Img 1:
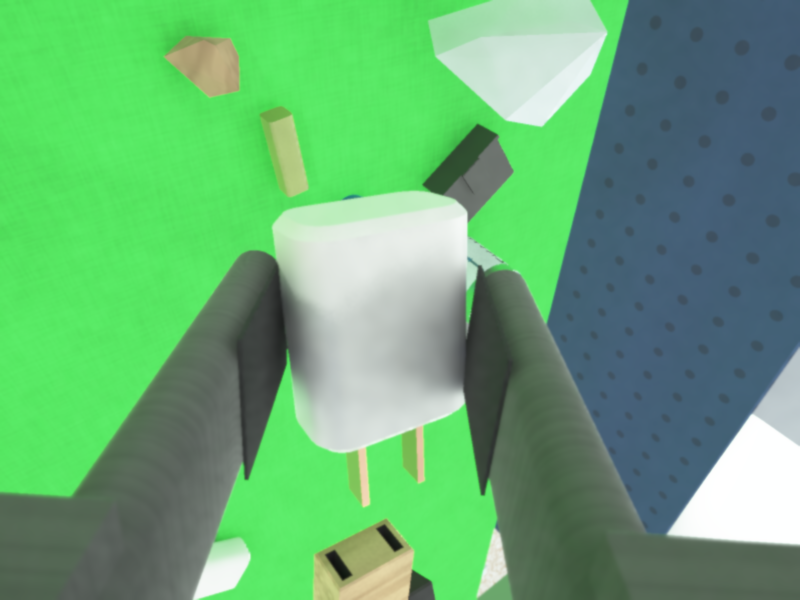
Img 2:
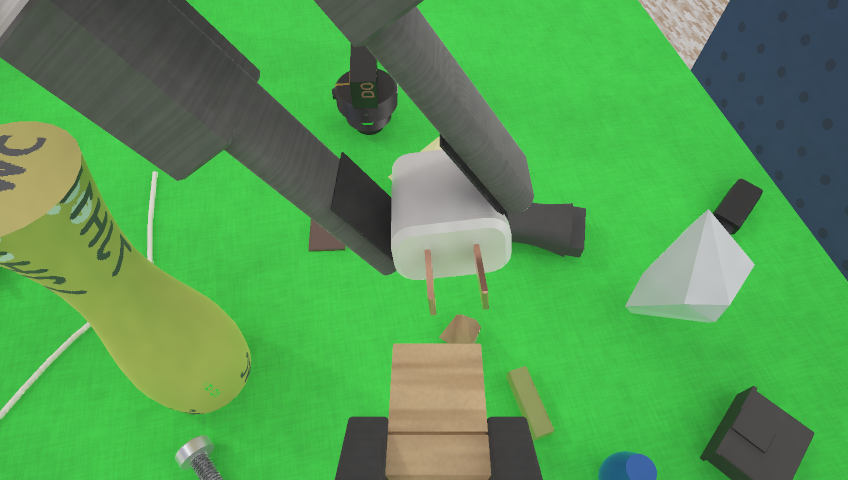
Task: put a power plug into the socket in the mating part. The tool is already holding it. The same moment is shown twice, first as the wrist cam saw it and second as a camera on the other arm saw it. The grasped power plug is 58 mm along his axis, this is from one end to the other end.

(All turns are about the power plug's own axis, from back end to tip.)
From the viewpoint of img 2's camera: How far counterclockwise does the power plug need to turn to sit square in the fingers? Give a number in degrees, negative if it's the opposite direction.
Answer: +30

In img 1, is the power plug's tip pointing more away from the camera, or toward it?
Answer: away
